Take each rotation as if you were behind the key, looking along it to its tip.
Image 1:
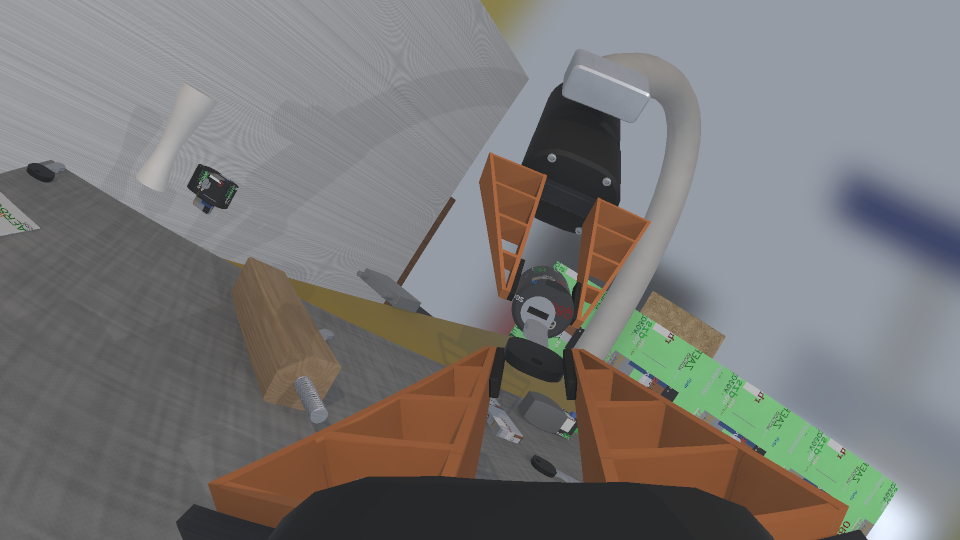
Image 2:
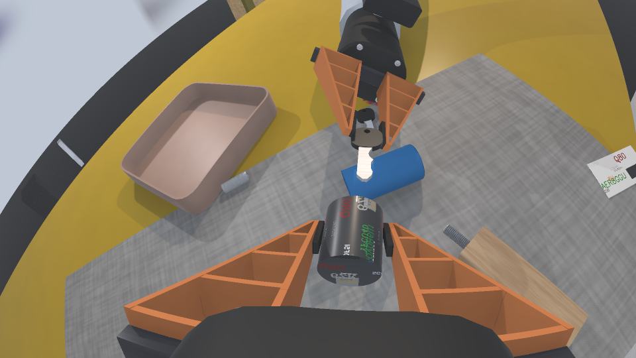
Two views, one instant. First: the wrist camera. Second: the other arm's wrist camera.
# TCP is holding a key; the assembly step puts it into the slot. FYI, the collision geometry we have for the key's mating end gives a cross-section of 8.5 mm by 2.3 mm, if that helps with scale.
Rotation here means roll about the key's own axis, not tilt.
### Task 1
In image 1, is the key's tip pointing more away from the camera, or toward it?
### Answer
away

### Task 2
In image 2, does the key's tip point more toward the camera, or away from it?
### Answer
toward

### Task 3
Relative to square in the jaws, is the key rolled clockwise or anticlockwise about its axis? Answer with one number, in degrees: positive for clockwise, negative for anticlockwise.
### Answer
+22

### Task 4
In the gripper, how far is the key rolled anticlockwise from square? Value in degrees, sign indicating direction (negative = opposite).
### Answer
-22
